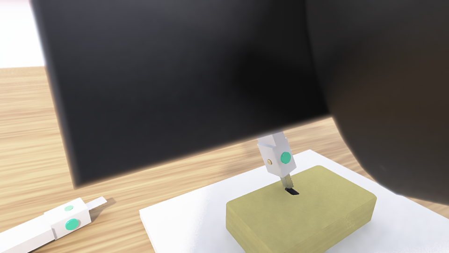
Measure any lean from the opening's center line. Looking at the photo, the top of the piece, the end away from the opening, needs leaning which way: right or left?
right
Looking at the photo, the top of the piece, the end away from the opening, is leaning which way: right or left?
left
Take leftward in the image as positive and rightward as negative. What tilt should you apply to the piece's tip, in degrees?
22°
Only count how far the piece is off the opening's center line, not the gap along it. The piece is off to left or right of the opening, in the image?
Left
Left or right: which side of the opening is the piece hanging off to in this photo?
left
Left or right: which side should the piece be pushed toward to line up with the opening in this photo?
right
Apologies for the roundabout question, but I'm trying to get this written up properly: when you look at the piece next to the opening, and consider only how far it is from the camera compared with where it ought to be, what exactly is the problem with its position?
It's too far from the camera
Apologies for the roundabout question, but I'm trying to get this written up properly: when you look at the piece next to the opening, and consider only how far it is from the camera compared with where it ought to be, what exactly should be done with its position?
Move it closer to the camera
